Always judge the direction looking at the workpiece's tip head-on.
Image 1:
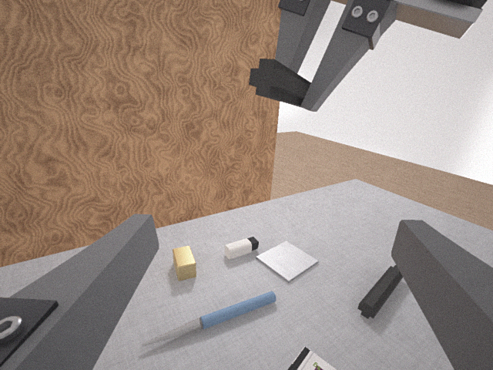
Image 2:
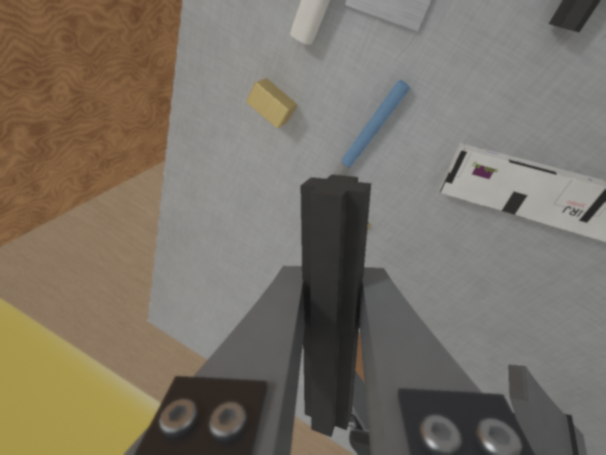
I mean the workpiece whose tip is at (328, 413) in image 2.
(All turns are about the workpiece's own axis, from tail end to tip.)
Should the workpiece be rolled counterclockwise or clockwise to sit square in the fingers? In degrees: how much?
Clockwise, 17°
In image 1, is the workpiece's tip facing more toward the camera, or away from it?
Toward
